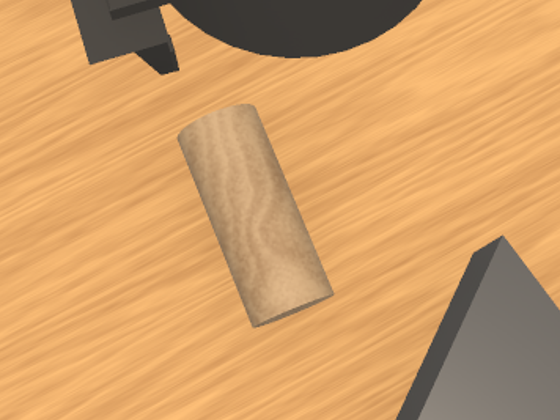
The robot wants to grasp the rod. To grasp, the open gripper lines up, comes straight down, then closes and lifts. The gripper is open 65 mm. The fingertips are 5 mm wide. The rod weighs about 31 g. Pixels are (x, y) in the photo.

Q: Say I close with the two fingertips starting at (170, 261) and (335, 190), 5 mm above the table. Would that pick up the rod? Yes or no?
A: Yes
